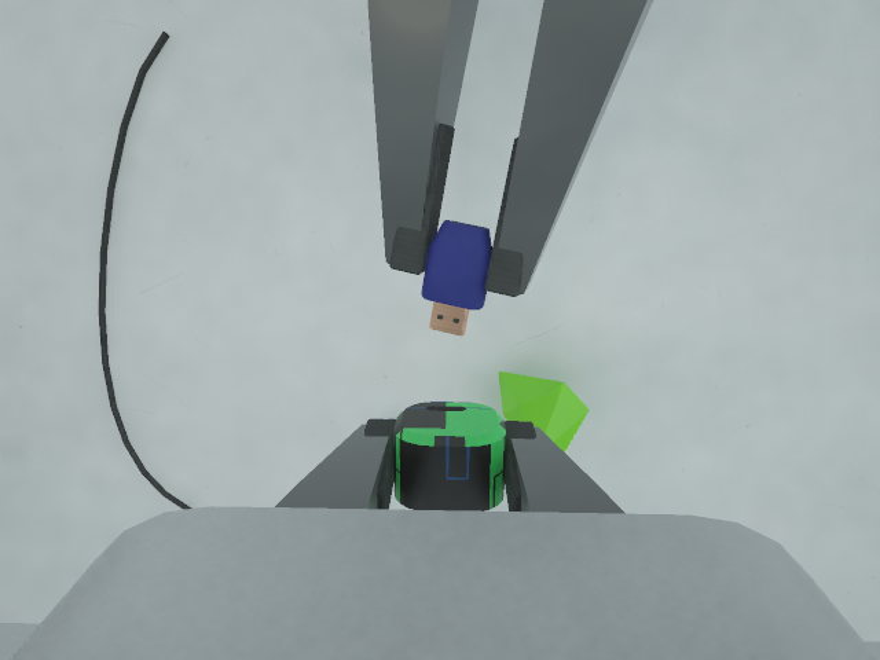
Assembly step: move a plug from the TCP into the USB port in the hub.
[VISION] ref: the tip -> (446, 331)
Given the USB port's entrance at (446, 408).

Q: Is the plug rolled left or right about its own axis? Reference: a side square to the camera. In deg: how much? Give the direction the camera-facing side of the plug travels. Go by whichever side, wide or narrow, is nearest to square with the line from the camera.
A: Left, 9 degrees
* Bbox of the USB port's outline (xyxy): [426, 405, 466, 411]
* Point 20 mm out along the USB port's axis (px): (447, 321)
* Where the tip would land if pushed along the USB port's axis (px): (445, 401)
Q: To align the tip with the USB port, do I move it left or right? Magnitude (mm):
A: Right, 0.1 mm
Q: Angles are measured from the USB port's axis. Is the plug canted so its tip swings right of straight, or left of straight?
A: Left
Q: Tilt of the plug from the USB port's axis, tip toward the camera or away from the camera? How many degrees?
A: Away, 5 degrees
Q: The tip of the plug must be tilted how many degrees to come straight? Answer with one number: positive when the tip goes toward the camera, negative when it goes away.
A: +5°
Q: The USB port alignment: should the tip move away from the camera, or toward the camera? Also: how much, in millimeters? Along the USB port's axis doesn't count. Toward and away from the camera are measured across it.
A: Toward, 4.5 mm
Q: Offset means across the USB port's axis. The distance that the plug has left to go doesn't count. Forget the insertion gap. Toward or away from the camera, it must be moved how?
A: Toward the camera
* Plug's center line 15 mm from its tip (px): (458, 267)
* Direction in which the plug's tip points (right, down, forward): [-0.17, 0.94, 0.29]
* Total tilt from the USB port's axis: 11 degrees
